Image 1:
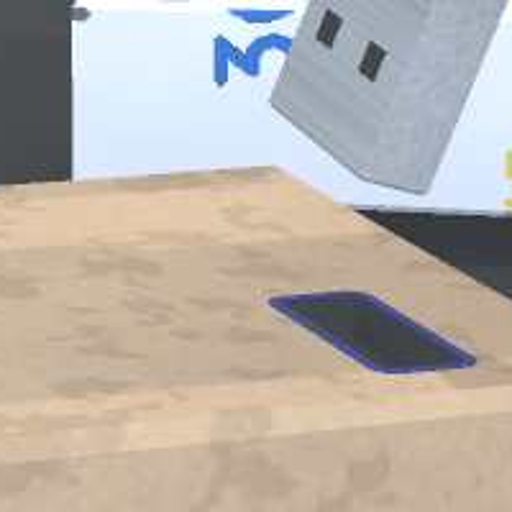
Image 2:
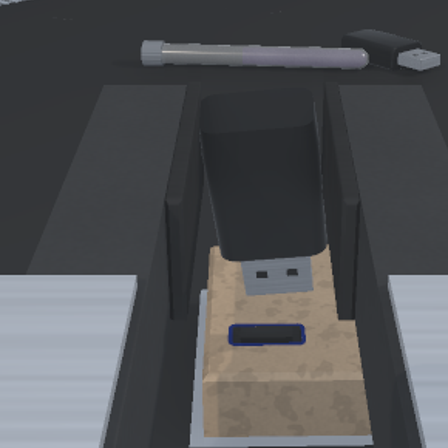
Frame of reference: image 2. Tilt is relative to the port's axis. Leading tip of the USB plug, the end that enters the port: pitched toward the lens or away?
Away

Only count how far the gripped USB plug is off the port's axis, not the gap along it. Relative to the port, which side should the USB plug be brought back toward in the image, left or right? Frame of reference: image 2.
Left

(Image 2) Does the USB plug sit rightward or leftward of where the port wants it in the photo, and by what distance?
Rightward, 2.2 mm

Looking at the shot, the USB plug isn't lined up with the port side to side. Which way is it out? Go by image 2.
Right

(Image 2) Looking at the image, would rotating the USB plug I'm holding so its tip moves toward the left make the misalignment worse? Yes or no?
No

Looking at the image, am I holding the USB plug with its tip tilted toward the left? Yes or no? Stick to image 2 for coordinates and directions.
No

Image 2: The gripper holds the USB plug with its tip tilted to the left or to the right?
The tip is tilted to the right.

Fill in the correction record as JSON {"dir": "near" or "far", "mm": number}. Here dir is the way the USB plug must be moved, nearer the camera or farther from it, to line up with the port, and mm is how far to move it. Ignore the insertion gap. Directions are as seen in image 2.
{"dir": "near", "mm": 1.4}
